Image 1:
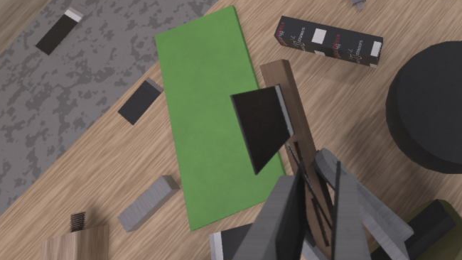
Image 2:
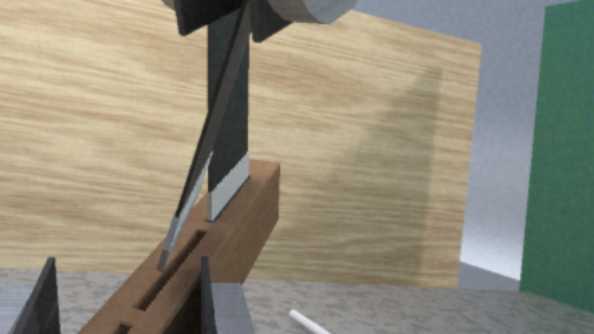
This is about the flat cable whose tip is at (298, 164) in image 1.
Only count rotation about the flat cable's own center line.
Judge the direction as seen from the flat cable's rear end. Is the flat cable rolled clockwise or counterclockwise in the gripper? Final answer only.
Counterclockwise
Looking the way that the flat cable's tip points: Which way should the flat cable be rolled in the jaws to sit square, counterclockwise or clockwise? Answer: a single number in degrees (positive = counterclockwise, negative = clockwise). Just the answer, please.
-27
